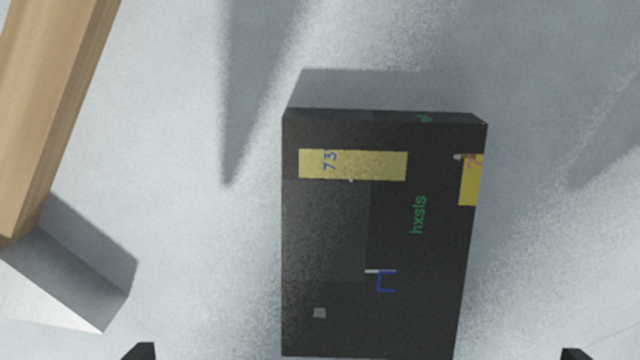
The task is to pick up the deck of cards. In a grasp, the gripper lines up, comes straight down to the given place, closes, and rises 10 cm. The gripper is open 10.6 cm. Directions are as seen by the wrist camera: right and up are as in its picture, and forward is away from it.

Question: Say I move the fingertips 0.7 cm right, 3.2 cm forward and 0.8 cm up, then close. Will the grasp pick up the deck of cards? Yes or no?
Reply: Yes

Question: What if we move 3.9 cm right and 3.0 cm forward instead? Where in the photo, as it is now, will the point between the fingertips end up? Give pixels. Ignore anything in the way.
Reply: (469, 319)

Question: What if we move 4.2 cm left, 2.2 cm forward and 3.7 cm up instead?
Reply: (215, 206)

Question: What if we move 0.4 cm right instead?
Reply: (374, 352)
